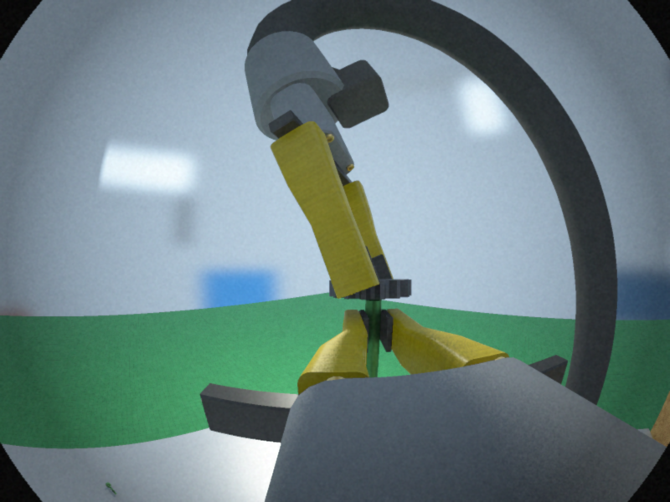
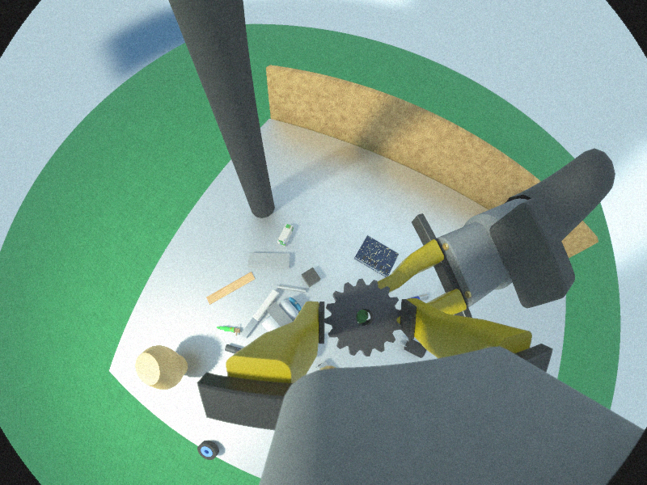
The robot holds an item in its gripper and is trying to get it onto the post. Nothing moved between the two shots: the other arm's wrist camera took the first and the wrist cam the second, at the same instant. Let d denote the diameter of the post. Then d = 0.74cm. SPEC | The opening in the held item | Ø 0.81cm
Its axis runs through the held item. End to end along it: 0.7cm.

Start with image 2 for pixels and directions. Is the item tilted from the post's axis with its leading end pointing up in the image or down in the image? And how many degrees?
up, 1°
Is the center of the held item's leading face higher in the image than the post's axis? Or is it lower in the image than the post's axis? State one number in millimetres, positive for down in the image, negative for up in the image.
1.5
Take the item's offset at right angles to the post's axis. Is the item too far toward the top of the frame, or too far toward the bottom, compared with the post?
Too far toward the bottom
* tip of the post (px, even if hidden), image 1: (373, 297)
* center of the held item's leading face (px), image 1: (370, 295)
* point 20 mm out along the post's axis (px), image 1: (374, 253)
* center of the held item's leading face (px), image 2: (362, 318)
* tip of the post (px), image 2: (361, 315)
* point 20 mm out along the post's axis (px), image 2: (368, 311)
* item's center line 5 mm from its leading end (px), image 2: (363, 317)
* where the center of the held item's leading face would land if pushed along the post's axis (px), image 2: (362, 318)
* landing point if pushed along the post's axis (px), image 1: (370, 297)
